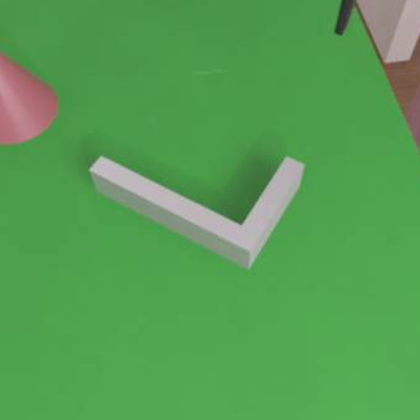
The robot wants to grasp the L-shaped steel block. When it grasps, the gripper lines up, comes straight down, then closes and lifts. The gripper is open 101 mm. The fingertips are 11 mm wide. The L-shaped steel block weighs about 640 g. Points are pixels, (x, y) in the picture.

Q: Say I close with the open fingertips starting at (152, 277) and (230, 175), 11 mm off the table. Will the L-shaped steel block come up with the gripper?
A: Yes
